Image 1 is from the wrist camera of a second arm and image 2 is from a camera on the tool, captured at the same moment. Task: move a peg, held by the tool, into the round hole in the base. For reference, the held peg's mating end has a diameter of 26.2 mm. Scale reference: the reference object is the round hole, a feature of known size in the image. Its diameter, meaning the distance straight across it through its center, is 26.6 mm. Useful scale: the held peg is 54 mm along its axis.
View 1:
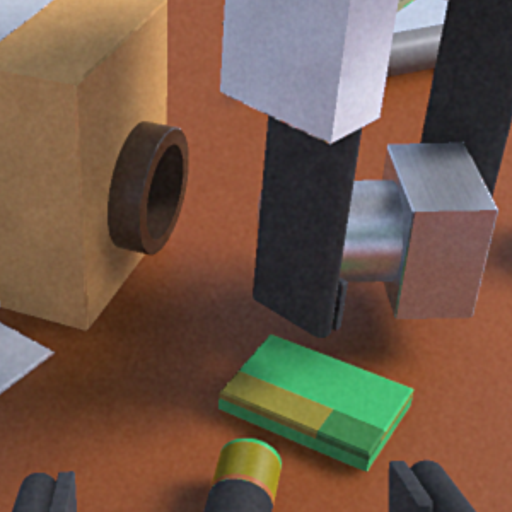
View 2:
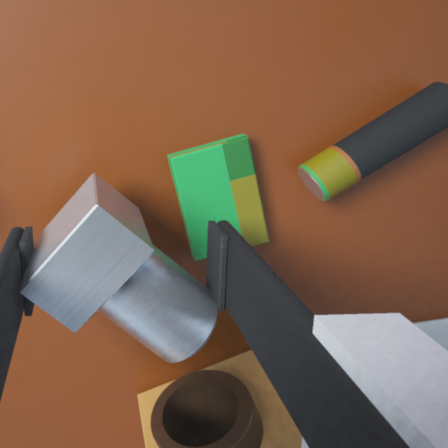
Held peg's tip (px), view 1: (261, 233)
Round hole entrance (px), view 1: (165, 192)
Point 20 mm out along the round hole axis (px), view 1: (234, 207)
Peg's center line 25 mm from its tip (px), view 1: (358, 231)
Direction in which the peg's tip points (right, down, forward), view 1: [-1.00, 0.02, 0.01]
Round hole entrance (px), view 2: (199, 410)
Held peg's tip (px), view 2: (190, 327)
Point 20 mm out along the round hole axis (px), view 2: (176, 364)
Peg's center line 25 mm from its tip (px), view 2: (131, 281)
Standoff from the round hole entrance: 30.9 mm
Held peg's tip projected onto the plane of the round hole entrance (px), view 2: (225, 400)
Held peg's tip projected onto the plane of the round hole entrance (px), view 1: (151, 208)
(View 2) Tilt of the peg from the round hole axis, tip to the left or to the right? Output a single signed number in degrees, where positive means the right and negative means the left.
24
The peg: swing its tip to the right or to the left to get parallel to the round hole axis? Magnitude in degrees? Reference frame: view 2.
24 degrees left
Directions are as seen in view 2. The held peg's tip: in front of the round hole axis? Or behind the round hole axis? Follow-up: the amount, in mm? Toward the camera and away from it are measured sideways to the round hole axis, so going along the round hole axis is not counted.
1.1 mm in front
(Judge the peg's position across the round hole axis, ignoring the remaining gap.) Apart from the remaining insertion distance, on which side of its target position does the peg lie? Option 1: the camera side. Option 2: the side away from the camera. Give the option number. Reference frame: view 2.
1
